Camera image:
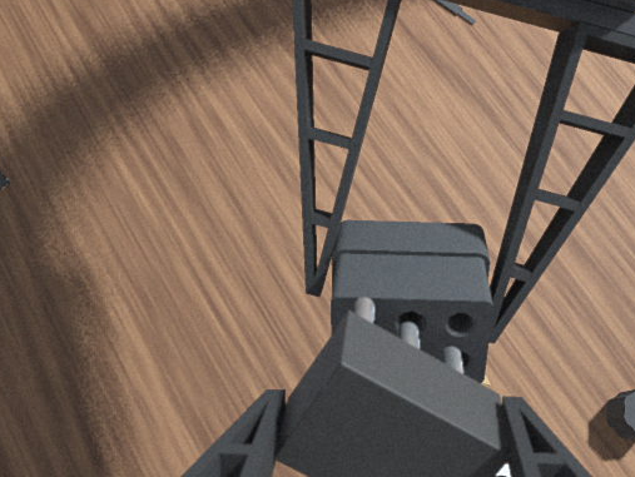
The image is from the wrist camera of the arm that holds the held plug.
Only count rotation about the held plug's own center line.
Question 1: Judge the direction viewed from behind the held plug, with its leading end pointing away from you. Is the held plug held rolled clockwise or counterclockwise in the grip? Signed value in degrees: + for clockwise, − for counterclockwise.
31
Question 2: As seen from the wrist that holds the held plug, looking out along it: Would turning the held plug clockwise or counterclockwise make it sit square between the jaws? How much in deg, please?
31 deg counterclockwise
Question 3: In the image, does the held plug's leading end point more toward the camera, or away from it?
away
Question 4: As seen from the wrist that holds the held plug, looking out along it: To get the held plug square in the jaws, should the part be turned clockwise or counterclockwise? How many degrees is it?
31 deg counterclockwise
